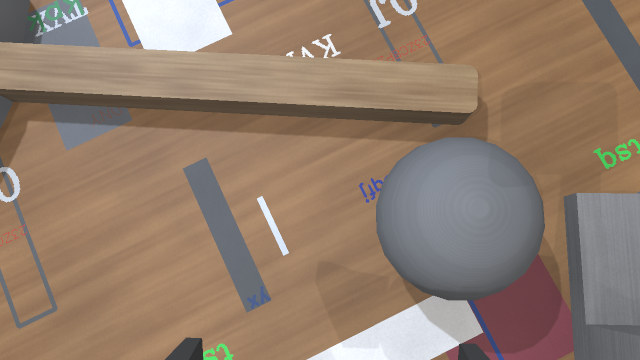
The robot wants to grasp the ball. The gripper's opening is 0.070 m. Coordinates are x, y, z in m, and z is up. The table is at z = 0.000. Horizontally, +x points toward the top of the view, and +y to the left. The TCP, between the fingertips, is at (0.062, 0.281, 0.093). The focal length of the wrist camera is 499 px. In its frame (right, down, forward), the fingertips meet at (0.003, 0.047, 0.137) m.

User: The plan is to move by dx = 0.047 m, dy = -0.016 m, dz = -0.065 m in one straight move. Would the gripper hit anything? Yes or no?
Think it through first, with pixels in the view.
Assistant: Path of the gripper's tip: (329, 352) to (368, 208)
Height above the table: 0.093 m to 0.028 m
After 0.043 m, a finger hits the ball at (463, 254).
Answer: Yes
